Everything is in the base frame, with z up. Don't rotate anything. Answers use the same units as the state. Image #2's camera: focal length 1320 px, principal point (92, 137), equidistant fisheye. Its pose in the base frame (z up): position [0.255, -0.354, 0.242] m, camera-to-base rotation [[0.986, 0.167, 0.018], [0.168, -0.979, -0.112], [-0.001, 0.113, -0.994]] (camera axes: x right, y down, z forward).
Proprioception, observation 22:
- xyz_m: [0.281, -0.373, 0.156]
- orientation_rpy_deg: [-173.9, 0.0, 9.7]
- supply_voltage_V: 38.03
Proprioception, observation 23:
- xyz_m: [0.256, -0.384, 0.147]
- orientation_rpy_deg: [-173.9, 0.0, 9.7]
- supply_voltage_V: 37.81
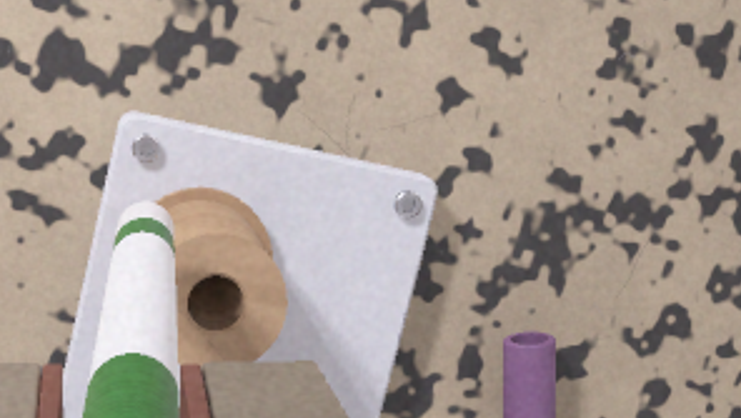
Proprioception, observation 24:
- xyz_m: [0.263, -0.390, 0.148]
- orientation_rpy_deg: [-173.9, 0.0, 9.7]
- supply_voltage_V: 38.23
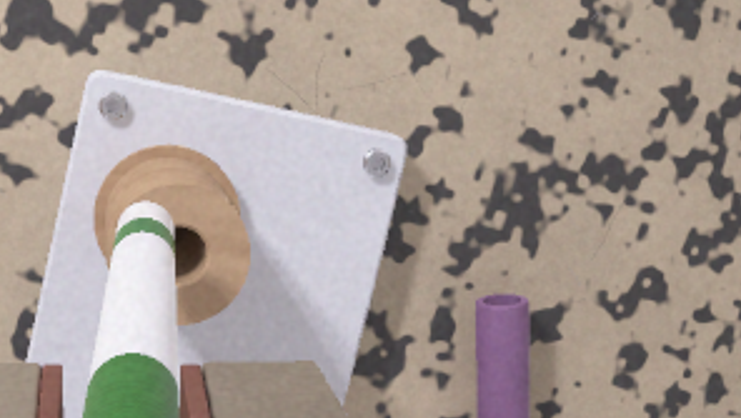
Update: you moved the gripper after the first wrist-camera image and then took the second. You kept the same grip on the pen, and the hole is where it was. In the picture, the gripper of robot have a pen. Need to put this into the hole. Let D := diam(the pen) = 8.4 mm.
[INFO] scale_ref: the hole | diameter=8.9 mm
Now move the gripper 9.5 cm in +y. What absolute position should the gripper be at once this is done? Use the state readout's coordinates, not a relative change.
[0.263, -0.295, 0.148]
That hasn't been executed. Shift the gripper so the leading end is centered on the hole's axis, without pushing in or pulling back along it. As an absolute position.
[0.269, -0.395, 0.148]
